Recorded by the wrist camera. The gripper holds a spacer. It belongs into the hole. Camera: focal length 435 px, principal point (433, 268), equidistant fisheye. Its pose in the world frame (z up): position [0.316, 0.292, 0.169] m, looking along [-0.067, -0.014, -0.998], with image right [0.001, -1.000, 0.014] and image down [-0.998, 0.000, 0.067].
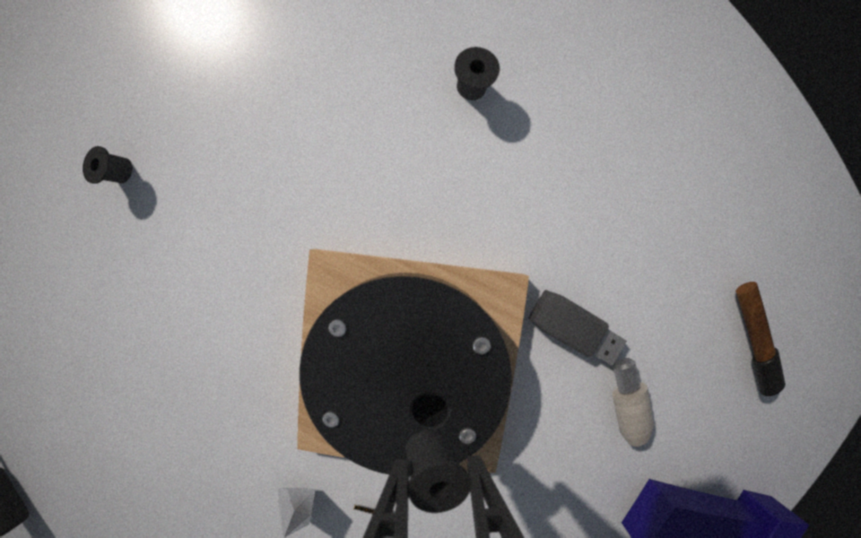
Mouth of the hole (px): (430, 411)
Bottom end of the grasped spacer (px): (425, 447)
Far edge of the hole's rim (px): (430, 427)
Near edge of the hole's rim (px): (429, 395)
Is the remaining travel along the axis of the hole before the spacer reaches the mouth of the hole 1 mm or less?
No
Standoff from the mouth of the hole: 25 mm
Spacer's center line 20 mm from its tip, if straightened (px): (425, 482)
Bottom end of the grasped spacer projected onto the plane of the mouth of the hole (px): (425, 415)
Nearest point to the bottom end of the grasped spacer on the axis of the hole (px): (430, 443)
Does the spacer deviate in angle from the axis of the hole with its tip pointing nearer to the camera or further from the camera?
Nearer
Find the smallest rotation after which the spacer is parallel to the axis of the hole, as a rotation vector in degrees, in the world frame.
[-10, 6, 0]
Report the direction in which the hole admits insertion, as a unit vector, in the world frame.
[0.00, 0.00, -1.00]
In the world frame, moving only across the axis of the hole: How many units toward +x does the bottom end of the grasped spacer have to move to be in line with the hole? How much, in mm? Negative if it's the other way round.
1
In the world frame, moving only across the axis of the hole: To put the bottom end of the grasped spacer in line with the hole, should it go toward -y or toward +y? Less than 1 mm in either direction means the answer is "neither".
-y
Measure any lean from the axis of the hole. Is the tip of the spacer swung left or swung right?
It's swung left.
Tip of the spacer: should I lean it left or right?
Right.
